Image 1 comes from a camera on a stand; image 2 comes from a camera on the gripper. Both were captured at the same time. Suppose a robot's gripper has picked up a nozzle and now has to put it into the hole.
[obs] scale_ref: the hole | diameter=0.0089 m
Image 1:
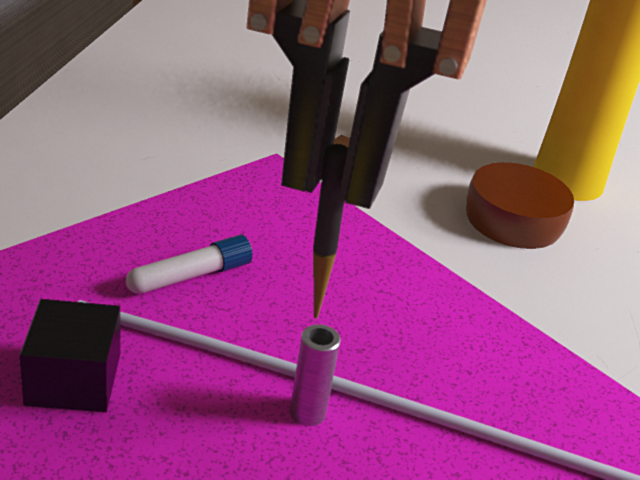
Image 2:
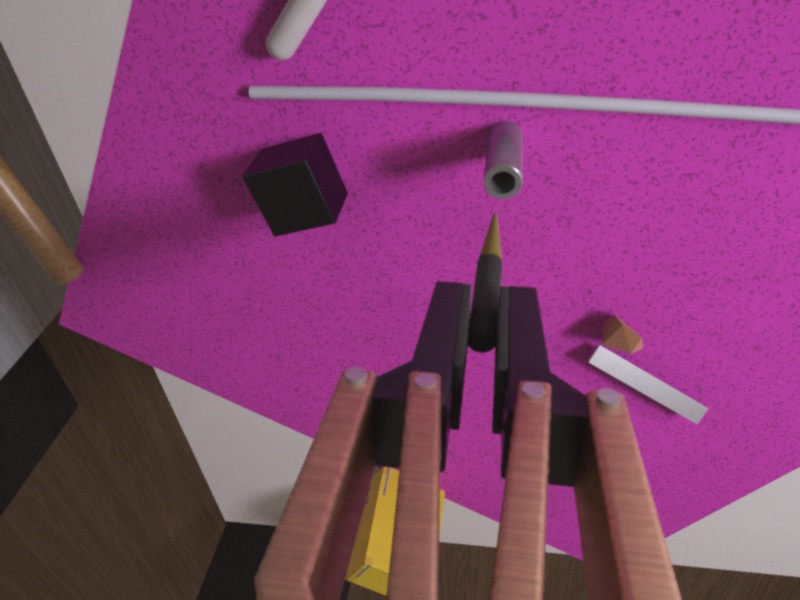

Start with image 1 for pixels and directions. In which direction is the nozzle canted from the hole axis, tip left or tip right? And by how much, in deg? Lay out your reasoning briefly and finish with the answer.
Tip at x=315, y=317
50 mm back along its center line: x=332, y=191
If it were straight, that would be at x=336, y=192
The difference has a component of 4.1 px left
At about 3.29 px/mm, that's 4.1 / 3.29 = 1.2 mm
Its tail end leans asin(1.2 / 50) = 1° that way, so its tip points right
=> right, 1°
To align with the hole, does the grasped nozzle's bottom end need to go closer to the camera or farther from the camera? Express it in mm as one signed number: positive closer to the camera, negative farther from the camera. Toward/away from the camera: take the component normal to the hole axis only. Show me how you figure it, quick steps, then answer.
Image 1: tip at x=315, y=317, hole at x=321, y=336
Image 2: tip at x=494, y=215, hole at x=502, y=182
Let g be the gap along the axis, d the offset away from image 1's camera, and s the offset to the right in image 1
s ≈ -2.9 mm
In image 1 it looks 6.1 mm out along the axis: 0.75 g + 0.66 d = 6.1
In image 2 it looks 11.0 mm out along the axis: 0.48 g - 0.87 d - 0.12 s = 11.0
Solving: g = 12.7 mm, d = -5.2 mm
=> -5.2
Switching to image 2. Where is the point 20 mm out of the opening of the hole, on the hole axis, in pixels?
x=501, y=212
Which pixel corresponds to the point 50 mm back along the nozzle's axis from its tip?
x=484, y=308
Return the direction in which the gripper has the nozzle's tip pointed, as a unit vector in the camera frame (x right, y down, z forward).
[0.17, -0.64, 0.75]
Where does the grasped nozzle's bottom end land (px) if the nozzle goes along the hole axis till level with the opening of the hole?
x=496, y=196
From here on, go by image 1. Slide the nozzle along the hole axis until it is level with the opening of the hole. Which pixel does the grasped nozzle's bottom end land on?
x=311, y=345
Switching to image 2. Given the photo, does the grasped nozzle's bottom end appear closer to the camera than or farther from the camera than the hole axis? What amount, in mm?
farther, 5.6 mm
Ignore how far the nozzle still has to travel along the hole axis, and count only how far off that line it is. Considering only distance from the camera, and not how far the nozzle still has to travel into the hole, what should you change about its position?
Move it closer to the camera
